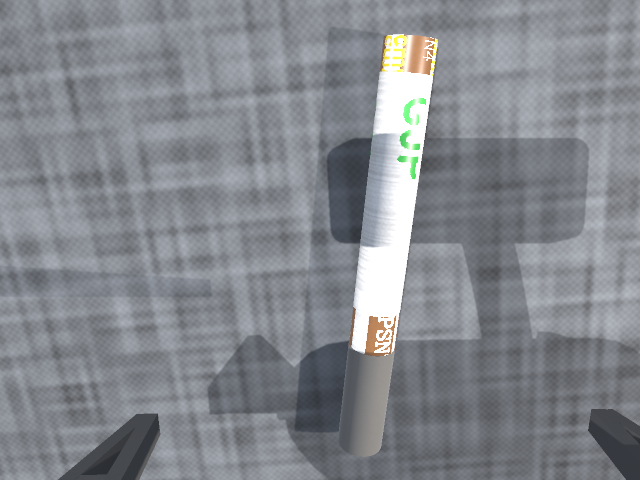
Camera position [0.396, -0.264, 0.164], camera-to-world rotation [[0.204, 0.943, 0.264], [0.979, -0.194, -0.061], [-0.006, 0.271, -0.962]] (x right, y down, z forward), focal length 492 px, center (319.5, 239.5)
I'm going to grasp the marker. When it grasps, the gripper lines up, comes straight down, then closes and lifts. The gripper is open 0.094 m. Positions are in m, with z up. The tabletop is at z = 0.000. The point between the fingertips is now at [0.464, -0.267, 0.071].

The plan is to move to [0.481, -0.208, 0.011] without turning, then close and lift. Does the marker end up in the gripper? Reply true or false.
false

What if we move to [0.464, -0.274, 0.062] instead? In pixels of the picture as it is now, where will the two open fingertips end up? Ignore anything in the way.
[144, 405] and [542, 400]

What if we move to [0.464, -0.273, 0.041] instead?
[174, 359] and [512, 355]

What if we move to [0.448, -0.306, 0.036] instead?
[52, 320] and [383, 316]
